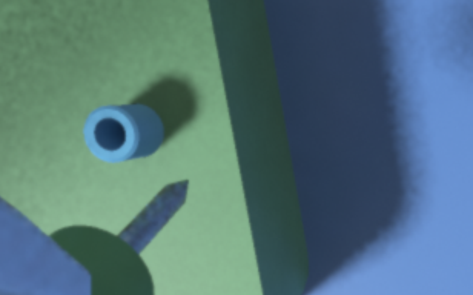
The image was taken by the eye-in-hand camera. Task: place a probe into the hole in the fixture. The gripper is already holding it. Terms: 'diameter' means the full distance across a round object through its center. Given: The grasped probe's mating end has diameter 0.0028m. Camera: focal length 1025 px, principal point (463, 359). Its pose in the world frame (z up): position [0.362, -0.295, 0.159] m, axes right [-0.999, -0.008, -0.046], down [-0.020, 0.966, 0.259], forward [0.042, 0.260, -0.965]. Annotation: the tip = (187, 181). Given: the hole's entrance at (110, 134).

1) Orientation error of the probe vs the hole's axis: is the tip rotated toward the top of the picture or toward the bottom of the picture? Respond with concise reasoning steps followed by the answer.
Tip at (187, 181)
20 mm back along its center line: (114, 259)
If it were straight, that would be at (122, 200)
The difference has a component of 57.7 px toward the bottom of the picture
At about 10.68 px/mm, that's 57.7 / 10.68 = 5.4 mm
Its rear end leans asin(5.4 / 20) = 16° that way, so its tip points toward the top of the picture
Answer: Up
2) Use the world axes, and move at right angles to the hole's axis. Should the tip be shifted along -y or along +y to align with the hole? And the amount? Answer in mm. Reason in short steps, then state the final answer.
Move toward the bottom of the picture ≈ -6.7 mm, along [-0.20, 0.98, 0.00]
Move to the far side ≈ 8.6 mm, along [0.98, 0.20, 0.00]
y: -6.7 × 0.98 + 8.6 × 0.2 = -4.8 mm
Answer: 4.8 mm -y
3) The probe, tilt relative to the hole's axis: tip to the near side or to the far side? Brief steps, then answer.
Tip at (187, 181)
20 mm back along its center line: (114, 259)
If it were straight, that would be at (122, 200)
The difference has a component of 27.2 px to the far side
At about 10.14 px/mm, that's 27.2 / 10.14 = 2.7 mm
Its rear end leans asin(2.7 / 20) = 8° that way, so its tip points to the near side
Answer: Near side
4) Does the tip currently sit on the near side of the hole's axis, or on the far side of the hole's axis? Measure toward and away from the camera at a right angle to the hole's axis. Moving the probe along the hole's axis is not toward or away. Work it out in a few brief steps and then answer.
Tip at (187, 181), hole at (110, 134)
Gap along the axis ≈ 3.4 mm
Pushed straight in, it lands at (196, 178)
Its miss has a component of 72.0 px to the near side
Scale that way ≈ 8.39 px/mm
Offset = 72.0 / 8.39 = 8.6 mm
Answer: Near side
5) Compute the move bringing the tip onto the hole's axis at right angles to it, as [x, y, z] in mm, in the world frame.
[9.8, -4.9, 0.0]
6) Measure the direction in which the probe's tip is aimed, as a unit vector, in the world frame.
[-0.08, -0.29, -0.95]
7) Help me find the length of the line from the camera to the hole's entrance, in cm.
12.8 cm
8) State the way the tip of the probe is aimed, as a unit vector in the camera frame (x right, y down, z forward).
[0.12, -0.53, 0.84]
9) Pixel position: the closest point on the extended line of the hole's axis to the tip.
(98, 135)
